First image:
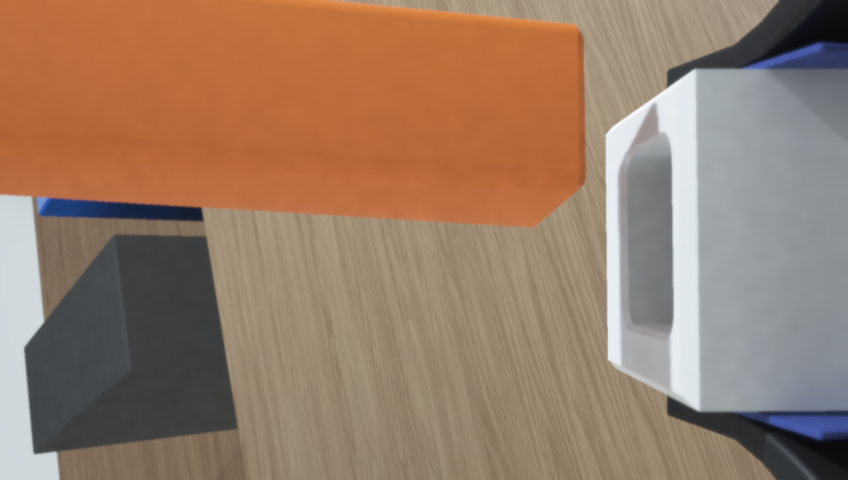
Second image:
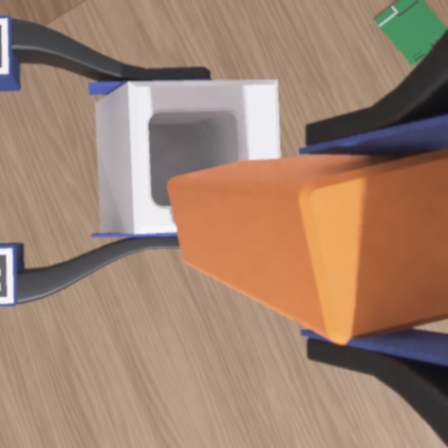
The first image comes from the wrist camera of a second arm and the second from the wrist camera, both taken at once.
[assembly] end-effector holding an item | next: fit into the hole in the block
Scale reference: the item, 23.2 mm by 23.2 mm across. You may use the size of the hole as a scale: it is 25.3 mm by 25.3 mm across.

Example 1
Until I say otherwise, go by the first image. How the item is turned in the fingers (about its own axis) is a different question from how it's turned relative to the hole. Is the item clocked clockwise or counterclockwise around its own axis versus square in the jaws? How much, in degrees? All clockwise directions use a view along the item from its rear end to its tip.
13° counterclockwise

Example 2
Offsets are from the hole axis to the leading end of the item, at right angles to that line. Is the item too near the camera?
No

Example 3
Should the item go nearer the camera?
Yes

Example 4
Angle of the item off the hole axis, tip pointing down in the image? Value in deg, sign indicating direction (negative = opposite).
4

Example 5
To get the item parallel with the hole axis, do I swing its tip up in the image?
Yes

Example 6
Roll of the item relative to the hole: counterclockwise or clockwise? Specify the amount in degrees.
11° counterclockwise

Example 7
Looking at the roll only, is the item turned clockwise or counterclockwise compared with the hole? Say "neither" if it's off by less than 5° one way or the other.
Counterclockwise

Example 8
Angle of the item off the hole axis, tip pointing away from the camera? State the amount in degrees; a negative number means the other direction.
8
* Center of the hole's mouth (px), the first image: (644, 238)
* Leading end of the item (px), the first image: (560, 132)
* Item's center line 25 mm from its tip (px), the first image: (383, 118)
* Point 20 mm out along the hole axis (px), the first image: (500, 239)
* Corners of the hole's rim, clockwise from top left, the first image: (621, 158), (669, 133), (672, 337), (623, 323)
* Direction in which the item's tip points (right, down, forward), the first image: [0.99, 0.06, 0.14]
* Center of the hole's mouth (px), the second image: (195, 157)
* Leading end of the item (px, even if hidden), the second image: (218, 212)
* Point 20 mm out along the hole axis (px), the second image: (224, 151)
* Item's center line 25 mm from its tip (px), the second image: (245, 217)
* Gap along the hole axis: 11.4 mm
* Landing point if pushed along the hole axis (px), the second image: (202, 213)
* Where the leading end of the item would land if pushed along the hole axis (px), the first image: (640, 132)
